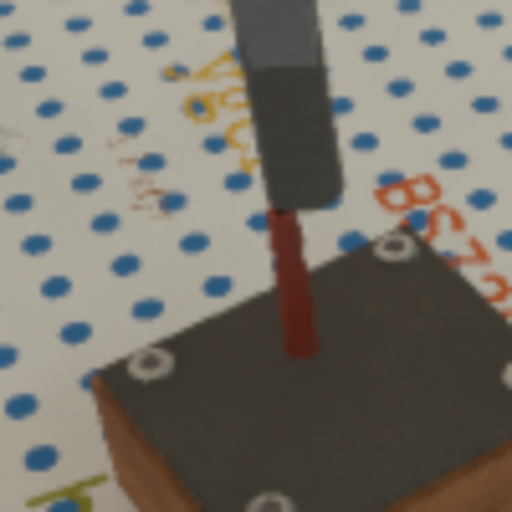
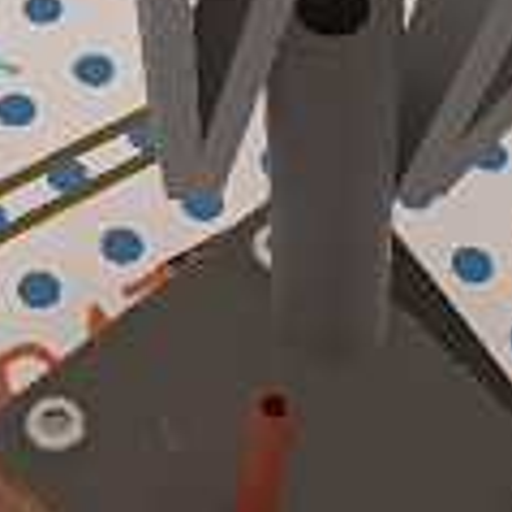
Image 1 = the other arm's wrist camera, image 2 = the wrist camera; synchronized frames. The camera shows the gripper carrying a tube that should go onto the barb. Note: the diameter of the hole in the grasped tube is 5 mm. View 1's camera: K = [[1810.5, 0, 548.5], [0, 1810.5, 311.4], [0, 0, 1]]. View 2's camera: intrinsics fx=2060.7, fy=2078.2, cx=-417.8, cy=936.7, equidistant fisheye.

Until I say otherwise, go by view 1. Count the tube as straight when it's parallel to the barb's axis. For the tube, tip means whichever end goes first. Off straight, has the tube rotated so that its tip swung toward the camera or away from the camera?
Toward the camera

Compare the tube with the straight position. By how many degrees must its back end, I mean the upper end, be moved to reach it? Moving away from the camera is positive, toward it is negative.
-6°

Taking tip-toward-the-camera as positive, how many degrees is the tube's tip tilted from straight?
6 degrees

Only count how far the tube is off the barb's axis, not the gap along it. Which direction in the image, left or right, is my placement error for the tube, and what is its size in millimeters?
Right, 3 mm

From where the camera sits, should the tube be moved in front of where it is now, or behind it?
behind

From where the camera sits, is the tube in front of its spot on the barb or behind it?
in front
